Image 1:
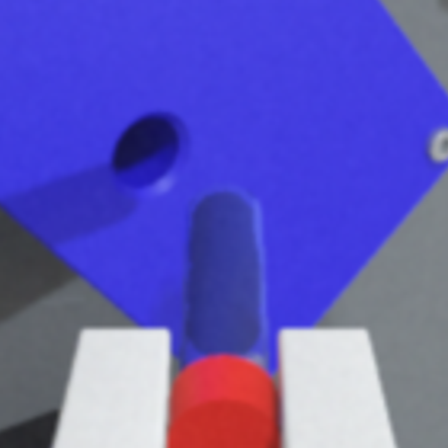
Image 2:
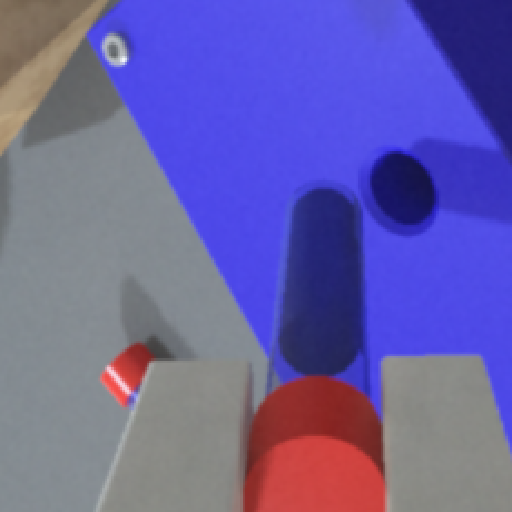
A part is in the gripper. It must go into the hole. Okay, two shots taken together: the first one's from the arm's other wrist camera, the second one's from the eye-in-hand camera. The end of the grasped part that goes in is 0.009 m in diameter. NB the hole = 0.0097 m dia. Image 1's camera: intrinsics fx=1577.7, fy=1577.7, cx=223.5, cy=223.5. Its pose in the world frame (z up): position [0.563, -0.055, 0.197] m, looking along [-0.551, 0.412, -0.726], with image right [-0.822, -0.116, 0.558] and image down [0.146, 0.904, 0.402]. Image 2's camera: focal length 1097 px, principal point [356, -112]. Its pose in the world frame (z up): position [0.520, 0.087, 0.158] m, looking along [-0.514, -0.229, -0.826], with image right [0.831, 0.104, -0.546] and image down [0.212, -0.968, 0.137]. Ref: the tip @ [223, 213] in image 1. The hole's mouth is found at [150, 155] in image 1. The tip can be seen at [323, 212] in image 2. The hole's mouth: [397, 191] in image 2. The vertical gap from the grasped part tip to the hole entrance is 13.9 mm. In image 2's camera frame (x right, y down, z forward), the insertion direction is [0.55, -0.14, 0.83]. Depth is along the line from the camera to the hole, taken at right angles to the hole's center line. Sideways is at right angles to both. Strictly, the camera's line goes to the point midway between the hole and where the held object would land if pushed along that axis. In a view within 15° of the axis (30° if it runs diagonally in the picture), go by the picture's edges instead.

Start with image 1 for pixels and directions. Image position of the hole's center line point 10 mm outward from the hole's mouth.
[194, 187]
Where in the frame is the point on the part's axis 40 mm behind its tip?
[223, 406]
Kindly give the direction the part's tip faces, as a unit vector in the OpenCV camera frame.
[0.00, -0.47, 0.88]
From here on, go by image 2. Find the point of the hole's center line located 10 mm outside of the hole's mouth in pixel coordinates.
[354, 222]
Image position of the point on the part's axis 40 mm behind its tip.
[316, 442]
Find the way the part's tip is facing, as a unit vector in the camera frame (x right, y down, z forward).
[-0.01, -0.17, 0.99]
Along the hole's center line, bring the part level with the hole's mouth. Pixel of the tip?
[386, 170]
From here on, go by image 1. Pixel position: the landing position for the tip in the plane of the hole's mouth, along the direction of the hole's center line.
[162, 169]
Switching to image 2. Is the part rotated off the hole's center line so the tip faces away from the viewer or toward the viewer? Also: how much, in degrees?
away, 27°
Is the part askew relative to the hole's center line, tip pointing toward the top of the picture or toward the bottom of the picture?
up
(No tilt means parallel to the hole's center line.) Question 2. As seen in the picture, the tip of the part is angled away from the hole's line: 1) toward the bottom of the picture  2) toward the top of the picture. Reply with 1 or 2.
2
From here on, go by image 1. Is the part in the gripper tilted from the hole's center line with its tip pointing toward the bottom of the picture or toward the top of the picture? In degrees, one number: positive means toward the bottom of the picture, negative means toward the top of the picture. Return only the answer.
-22
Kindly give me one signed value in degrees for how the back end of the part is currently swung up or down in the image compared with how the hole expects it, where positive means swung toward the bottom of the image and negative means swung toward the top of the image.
+22°
